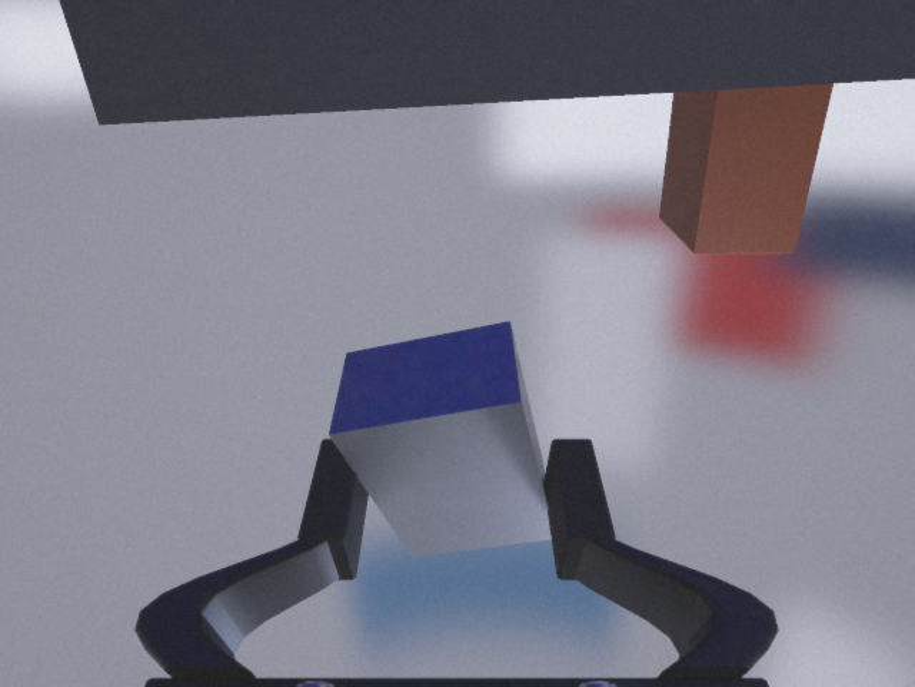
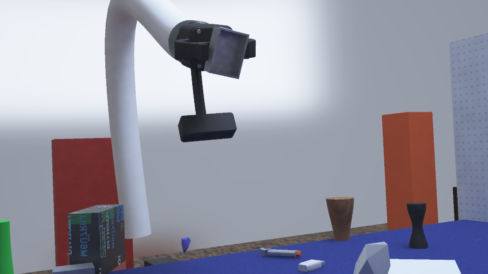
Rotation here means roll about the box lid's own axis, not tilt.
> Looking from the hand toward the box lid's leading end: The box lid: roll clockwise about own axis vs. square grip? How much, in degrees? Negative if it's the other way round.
-14.0
